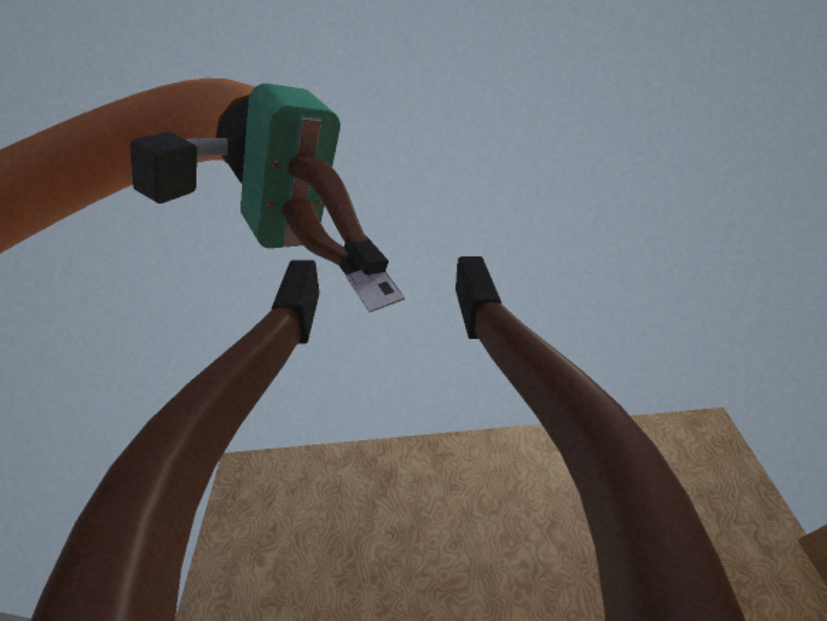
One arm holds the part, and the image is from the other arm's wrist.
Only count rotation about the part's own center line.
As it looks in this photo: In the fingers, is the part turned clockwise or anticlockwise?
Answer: anticlockwise
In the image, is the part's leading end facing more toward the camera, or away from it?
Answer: toward
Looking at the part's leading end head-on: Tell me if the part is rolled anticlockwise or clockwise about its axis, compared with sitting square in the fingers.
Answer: anticlockwise
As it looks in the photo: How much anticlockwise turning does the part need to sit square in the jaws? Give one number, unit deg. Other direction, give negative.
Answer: -15
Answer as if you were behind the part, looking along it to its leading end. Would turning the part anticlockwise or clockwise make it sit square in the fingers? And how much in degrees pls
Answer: 15° anticlockwise
